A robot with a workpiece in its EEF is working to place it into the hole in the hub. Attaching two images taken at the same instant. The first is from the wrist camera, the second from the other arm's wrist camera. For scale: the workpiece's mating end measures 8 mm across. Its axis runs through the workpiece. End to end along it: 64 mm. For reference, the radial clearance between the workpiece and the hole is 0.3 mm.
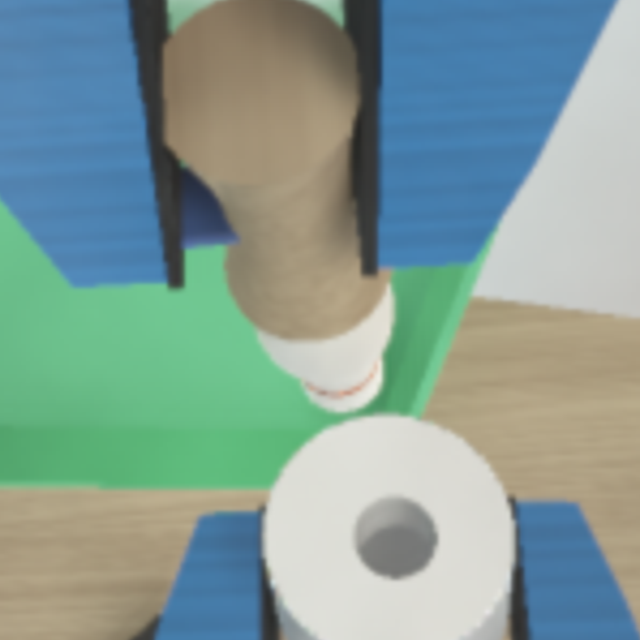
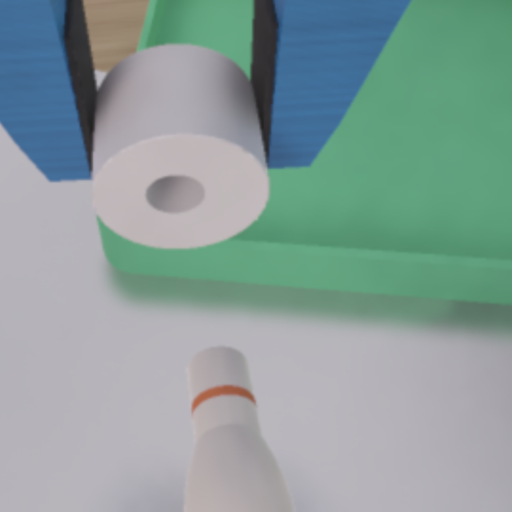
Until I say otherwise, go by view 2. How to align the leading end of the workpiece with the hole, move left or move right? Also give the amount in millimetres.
4.0 mm left
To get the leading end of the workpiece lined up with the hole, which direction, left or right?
left
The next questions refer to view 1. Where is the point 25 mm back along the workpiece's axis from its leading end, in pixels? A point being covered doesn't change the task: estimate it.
[315, 285]
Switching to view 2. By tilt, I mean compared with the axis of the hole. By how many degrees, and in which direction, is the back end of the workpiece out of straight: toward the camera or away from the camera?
8.4°, toward the camera
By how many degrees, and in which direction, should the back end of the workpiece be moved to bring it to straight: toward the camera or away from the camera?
8.4°, away from the camera
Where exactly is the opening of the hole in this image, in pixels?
[175, 194]
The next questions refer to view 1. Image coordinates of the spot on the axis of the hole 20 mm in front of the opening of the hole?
[390, 460]
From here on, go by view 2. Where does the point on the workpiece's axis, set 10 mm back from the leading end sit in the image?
[228, 438]
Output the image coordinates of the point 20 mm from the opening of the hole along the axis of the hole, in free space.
[182, 322]
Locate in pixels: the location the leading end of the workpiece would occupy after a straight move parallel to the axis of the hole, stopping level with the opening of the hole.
[205, 228]
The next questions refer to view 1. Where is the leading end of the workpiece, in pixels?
[341, 371]
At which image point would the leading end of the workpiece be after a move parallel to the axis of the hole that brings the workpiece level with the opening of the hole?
[351, 458]
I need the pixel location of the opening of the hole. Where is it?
[395, 537]
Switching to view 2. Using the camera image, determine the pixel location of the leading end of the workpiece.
[217, 365]
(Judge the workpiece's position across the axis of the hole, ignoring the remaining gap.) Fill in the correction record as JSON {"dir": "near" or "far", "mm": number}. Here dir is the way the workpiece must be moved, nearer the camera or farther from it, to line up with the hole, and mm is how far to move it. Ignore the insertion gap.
{"dir": "near", "mm": 8.5}
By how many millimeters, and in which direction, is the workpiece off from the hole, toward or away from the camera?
8.5 mm away from the camera
